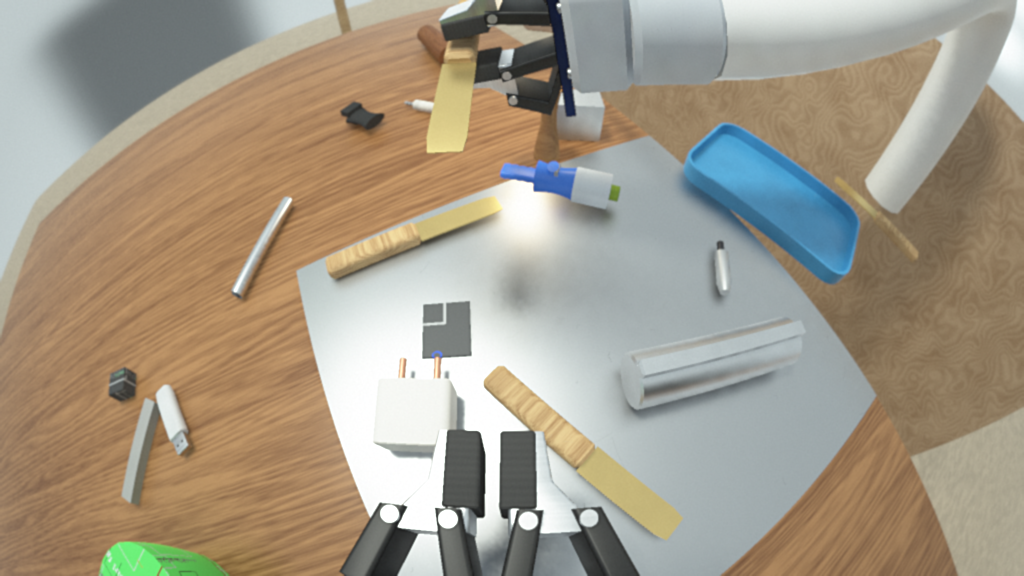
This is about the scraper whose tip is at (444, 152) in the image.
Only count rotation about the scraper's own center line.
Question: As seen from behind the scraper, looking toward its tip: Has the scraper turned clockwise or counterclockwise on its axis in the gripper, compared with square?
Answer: counterclockwise

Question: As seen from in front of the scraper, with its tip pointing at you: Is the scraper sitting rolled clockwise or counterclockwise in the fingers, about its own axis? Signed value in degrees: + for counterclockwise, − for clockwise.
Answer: -11.4

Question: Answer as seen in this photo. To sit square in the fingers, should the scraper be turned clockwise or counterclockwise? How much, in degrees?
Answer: 11.4° counterclockwise

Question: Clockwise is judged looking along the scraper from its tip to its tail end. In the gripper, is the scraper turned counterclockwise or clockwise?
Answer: clockwise
